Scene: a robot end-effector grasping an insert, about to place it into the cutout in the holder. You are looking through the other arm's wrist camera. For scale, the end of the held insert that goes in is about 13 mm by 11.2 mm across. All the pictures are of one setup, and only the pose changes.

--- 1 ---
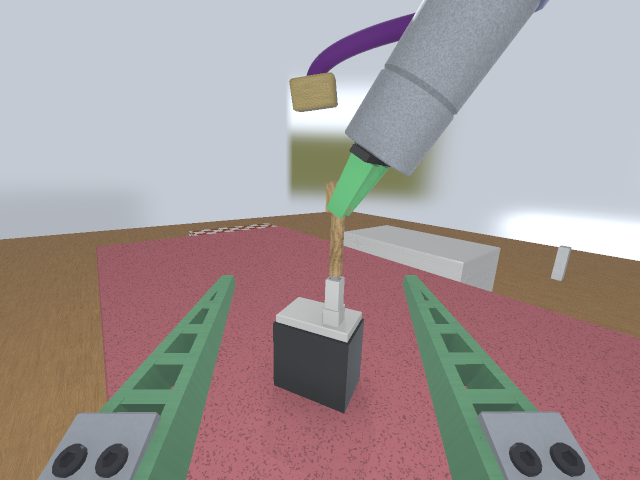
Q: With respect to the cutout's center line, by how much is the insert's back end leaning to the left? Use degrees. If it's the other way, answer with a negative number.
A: 0
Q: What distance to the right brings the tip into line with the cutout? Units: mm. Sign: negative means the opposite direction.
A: 0.0
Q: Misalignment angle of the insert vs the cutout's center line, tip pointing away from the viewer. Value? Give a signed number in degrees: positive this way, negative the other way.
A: 0
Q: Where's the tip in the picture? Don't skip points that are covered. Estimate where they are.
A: (335, 274)

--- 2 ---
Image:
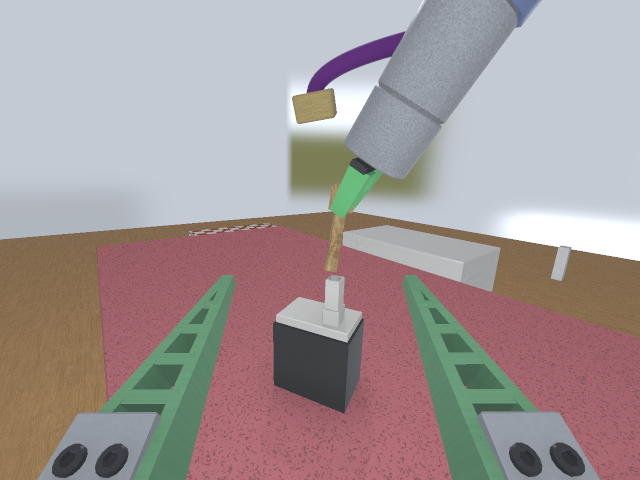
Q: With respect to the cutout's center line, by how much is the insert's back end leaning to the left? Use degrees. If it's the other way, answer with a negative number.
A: -7
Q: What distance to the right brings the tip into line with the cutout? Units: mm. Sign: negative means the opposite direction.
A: 5.4
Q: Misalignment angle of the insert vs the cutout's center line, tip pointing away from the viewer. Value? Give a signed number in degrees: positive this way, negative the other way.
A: -18
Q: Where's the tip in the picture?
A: (330, 270)

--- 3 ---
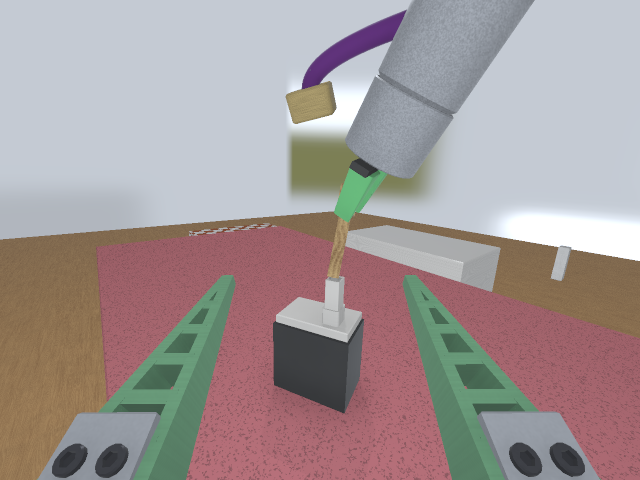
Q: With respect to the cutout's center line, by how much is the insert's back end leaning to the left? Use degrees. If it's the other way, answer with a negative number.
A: -9
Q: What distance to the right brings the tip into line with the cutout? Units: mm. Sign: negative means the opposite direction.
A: 2.2
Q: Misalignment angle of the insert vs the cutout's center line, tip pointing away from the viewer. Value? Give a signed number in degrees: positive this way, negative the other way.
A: -13
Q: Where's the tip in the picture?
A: (333, 276)

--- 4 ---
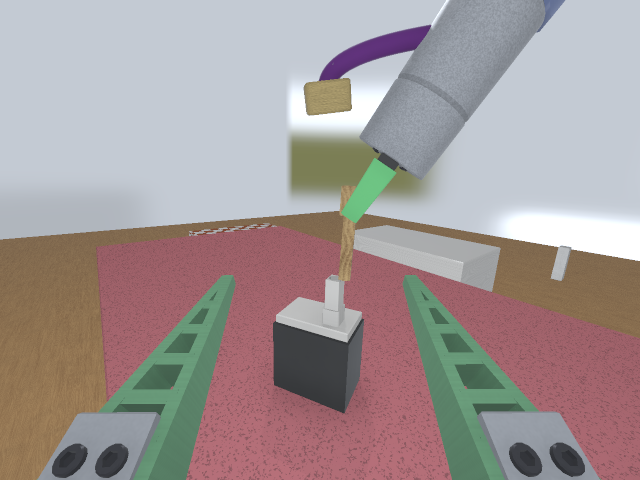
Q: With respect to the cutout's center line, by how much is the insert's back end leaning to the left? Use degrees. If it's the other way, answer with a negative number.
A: -2
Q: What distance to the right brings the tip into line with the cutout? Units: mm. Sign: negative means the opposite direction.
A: -8.9
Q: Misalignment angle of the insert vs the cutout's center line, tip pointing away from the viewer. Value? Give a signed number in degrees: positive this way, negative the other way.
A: -5
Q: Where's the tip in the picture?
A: (344, 279)

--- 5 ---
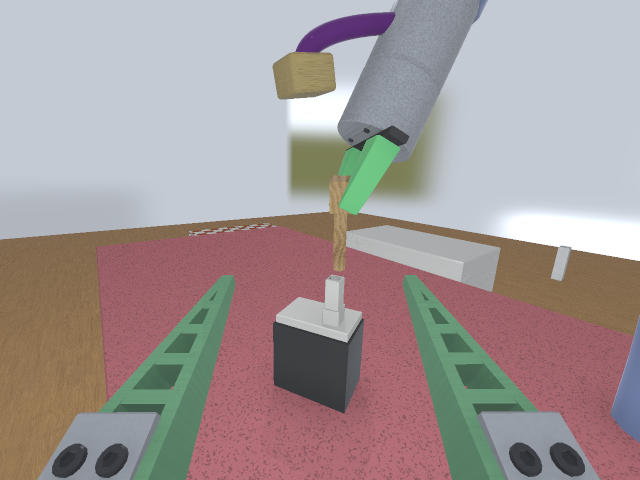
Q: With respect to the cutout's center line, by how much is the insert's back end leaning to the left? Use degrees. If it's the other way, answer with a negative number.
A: 1
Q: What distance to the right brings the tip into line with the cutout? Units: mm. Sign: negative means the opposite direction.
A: -3.3
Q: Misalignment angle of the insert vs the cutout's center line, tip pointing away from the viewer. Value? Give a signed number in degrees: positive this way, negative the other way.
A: 18
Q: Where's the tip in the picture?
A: (339, 267)

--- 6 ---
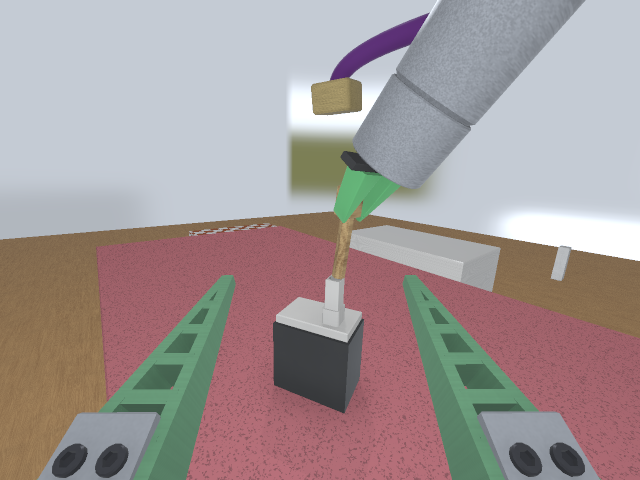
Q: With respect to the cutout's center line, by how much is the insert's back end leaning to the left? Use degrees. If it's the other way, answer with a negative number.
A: -5
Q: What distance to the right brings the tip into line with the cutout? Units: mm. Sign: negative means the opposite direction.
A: -2.9
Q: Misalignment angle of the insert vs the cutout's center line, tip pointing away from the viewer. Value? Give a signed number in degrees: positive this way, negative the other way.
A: 2
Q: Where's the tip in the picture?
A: (338, 276)
